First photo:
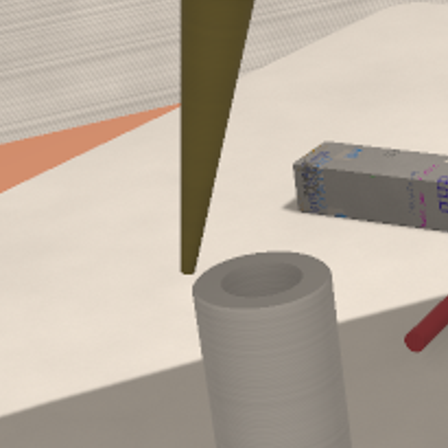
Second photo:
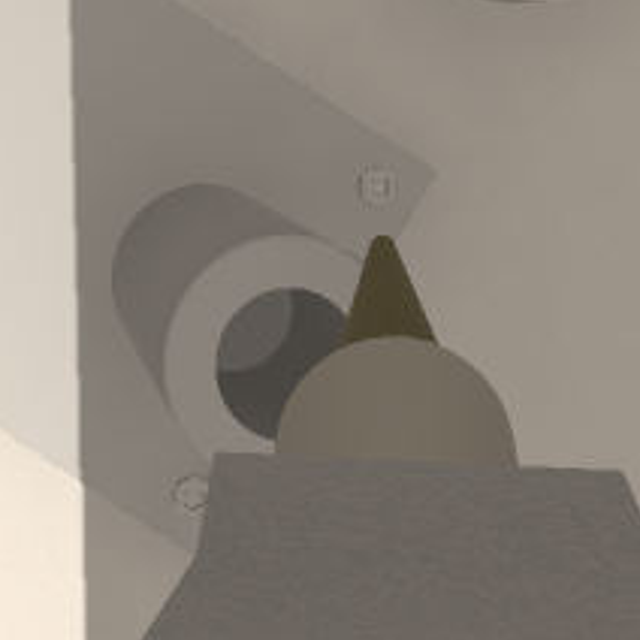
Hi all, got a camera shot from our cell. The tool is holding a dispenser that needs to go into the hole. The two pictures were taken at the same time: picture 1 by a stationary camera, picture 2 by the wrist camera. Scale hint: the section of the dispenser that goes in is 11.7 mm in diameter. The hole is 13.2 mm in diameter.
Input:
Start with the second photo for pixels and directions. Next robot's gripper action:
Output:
Swing the dispenser's rear end 8 deg right and 12 deg up in the image, pivoting on its tip. Shift the dispenser 8.5 mm left and 10.0 mm down in the image. Then push it straight in.
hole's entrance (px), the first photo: (261, 279)
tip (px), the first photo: (187, 271)
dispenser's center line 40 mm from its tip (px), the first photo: (212, 41)
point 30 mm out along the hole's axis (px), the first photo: (237, 101)
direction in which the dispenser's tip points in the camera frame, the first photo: [-0.16, 0.86, 0.48]
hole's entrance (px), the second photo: (289, 364)
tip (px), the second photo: (382, 247)
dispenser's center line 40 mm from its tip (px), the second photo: (391, 401)
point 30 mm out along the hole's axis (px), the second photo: (336, 412)
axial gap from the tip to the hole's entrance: 0.4 mm
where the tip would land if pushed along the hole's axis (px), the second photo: (381, 247)
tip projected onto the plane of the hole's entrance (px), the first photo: (188, 273)
